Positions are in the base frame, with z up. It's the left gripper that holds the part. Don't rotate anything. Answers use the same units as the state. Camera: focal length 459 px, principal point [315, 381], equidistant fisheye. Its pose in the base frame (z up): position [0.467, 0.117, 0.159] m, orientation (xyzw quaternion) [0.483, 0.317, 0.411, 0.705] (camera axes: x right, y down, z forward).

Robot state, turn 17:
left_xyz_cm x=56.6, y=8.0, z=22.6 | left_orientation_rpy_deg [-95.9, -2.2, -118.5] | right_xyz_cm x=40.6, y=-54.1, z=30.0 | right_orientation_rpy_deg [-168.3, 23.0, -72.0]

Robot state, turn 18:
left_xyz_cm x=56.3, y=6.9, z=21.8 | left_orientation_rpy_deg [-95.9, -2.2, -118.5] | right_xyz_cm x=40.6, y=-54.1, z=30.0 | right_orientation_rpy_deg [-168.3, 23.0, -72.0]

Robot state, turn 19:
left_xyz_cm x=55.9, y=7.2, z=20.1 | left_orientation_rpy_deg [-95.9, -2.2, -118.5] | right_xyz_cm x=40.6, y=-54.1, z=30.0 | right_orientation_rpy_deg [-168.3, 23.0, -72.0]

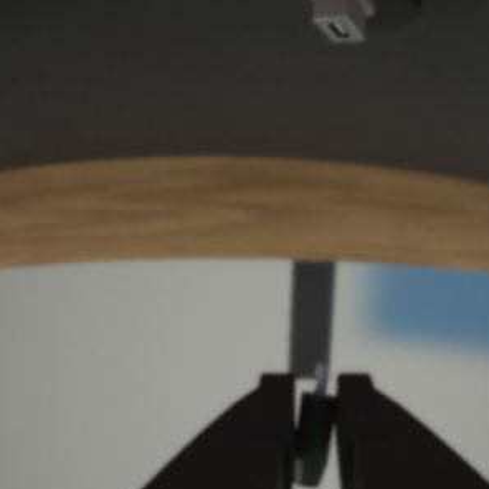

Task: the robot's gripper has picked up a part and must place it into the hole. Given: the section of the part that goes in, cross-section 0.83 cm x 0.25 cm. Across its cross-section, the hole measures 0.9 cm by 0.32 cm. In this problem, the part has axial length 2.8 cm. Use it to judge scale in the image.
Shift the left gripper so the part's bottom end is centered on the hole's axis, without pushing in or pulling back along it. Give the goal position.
x=55.7, y=7.2, z=20.1

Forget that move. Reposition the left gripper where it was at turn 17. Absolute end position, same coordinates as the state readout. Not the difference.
x=56.6, y=8.0, z=22.6
